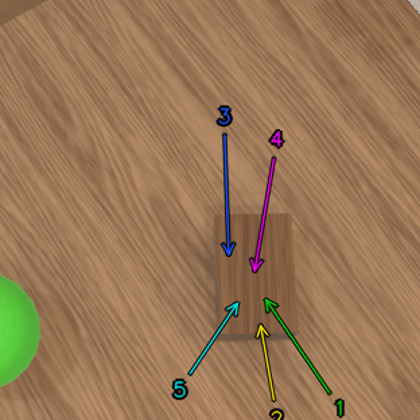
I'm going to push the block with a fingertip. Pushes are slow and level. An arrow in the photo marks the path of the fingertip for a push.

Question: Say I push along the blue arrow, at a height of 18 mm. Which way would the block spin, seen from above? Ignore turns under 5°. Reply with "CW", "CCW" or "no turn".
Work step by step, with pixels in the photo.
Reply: The push goes from (224, 134) to (228, 254).
In the photo, it goes mostly down.
The center of mass is at (253, 278). Projected to the push's height, it's at (254, 274).
The push's line passes left of the center of mass.
Pushing down, left of the center of mass, turns it counterclockwise.
Answer: CCW
